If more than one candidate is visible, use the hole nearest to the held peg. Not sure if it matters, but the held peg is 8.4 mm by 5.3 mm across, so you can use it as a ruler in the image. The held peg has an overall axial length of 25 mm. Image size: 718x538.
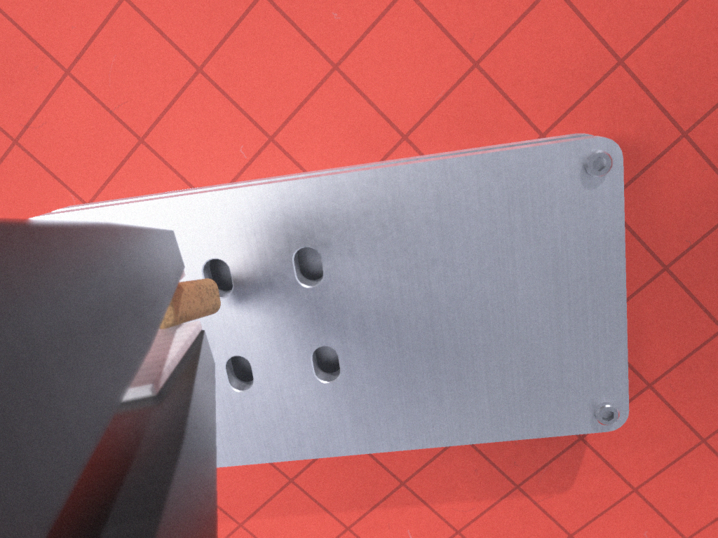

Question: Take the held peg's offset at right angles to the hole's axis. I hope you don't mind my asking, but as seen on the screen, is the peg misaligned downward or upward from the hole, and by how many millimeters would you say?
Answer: Downward, 2.4 mm
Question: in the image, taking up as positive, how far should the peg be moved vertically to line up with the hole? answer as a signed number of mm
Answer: +2.4 mm
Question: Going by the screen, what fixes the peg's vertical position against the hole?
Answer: Bring it higher
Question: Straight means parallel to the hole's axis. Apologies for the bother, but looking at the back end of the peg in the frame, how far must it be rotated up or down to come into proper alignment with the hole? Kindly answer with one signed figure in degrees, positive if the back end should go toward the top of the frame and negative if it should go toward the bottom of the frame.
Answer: -15°
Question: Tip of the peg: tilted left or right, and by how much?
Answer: Right by 2°
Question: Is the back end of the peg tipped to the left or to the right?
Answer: left
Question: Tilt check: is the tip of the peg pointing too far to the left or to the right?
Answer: right
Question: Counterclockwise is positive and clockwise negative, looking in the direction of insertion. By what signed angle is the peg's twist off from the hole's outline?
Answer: +4°
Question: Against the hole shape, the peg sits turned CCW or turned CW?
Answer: CCW
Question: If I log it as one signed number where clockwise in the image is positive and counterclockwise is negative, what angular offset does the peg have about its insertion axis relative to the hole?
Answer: -4°
